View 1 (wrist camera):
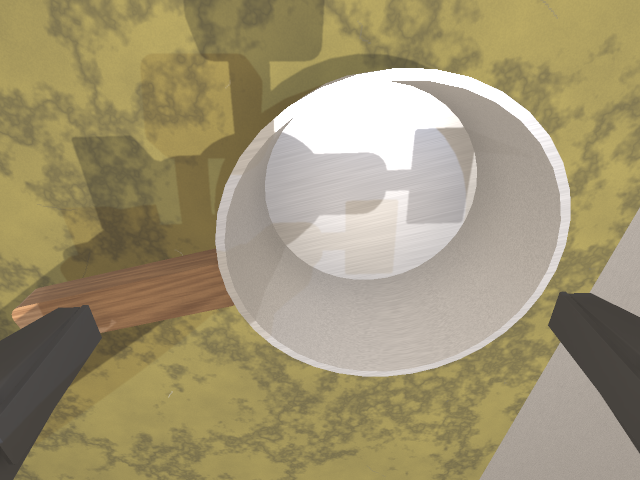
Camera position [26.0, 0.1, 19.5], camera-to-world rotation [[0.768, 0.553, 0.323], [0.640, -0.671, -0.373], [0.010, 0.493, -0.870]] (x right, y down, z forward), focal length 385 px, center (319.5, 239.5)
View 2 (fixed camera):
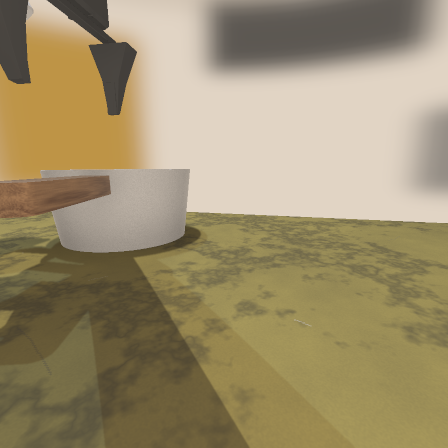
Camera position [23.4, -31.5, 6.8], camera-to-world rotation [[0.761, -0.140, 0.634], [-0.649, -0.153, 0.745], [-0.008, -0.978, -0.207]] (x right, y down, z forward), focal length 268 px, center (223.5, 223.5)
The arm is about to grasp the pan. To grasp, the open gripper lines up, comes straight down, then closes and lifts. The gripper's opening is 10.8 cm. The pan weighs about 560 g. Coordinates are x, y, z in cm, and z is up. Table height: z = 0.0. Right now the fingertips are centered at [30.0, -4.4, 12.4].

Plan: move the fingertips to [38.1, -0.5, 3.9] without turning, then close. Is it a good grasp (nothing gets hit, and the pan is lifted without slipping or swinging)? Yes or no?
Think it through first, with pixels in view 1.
Open fingertips: [393, 230] and [629, 223]
Their height above the table: 3.9 cm
Way in: clear.
The fingers overlap it by 2.8 cm from their tips.
Width at the pads: 0.6 cm
Once gripped, the pads press on it about 5° from head-on.
Weight: about 560 g
Center of mass: [364, 214], 7.0 cm horizontally from the middle of where it's gripped
The pads can hold that.
Answer: Yes
